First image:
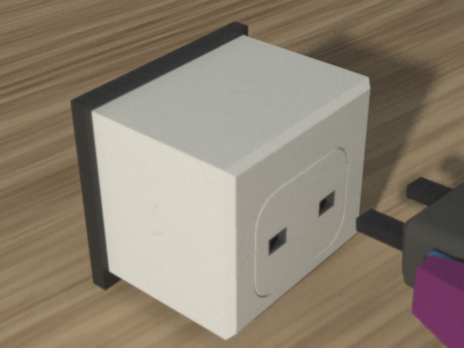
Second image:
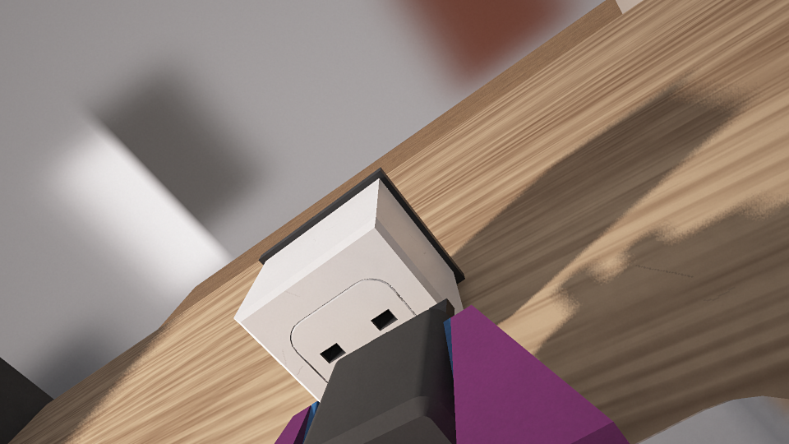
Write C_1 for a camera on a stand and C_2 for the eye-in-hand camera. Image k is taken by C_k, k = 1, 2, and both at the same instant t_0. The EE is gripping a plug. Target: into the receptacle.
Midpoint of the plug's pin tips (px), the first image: [387, 202]
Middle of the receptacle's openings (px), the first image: [302, 221]
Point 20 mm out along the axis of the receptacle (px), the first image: [367, 251]
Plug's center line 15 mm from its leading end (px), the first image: [434, 221]
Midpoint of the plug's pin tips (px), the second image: [411, 324]
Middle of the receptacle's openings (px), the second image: [358, 337]
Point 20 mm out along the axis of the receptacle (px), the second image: [353, 376]
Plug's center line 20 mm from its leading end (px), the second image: [404, 366]
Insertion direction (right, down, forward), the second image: [-0.01, -0.36, 0.93]
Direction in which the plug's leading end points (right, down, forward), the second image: [0.14, -0.35, 0.93]
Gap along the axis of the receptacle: 12.6 mm
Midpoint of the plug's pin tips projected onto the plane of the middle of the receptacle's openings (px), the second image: [410, 302]
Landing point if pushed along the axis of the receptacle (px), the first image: [349, 185]
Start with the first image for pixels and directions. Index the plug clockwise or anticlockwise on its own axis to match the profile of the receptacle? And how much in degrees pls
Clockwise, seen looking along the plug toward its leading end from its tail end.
0°
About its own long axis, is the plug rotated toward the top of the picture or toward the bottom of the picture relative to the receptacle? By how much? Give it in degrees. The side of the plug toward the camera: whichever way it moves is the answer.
0°
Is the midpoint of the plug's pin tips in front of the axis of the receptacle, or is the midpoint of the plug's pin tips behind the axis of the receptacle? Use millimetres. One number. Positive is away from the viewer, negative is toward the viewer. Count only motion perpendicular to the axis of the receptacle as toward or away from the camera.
16.7
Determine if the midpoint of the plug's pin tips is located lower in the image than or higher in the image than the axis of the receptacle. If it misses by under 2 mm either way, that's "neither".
Higher
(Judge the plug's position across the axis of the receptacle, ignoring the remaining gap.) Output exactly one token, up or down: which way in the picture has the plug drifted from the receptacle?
up
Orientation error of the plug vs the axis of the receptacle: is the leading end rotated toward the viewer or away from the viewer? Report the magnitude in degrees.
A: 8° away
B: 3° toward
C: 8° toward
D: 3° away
A
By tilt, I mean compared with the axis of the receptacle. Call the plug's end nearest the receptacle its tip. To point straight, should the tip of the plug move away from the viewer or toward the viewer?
toward
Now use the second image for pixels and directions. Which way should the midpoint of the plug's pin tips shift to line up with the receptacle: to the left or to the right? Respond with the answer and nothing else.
Left
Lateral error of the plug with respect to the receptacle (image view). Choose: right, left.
Right
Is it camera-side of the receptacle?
Yes.
